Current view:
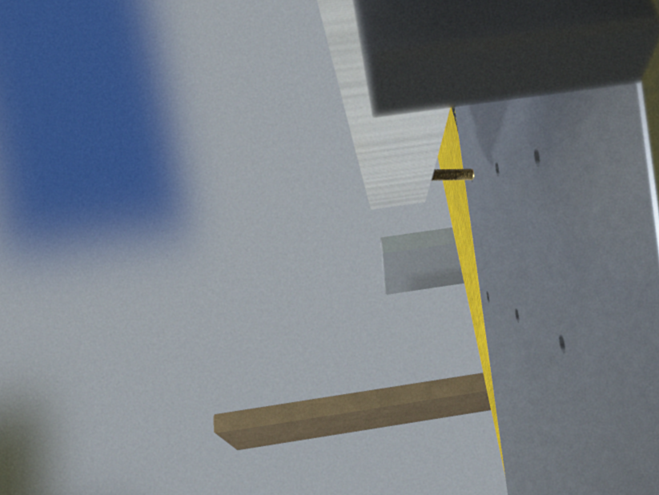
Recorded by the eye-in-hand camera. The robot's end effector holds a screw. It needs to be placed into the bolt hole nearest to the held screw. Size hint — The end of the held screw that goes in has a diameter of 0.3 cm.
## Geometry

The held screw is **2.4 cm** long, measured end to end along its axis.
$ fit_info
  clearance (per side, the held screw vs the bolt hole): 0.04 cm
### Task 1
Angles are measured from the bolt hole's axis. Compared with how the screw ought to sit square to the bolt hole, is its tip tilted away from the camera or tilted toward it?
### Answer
Away from the camera

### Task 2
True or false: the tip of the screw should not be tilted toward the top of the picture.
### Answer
False
